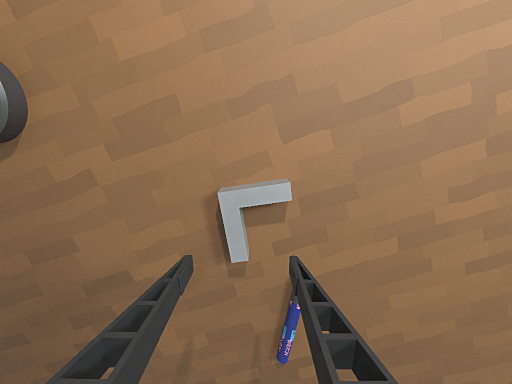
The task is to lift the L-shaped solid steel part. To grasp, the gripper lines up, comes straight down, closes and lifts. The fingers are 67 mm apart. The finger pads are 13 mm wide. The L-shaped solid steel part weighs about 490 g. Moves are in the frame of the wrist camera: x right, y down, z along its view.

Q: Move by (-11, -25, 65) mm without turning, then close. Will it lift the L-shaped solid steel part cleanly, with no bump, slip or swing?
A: No

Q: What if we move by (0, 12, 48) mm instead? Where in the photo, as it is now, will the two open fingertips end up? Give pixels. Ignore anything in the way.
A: (209, 258) and (280, 258)

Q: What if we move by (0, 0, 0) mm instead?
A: (192, 263) and (288, 263)

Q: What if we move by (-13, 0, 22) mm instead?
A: (185, 253) and (268, 254)

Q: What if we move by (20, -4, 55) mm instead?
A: (231, 238) and (300, 239)

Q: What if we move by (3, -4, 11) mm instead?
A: (202, 252) and (291, 253)

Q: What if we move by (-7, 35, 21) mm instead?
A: (193, 296) and (276, 297)

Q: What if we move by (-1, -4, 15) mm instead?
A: (198, 251) and (285, 251)

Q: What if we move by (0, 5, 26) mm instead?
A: (203, 257) and (283, 258)
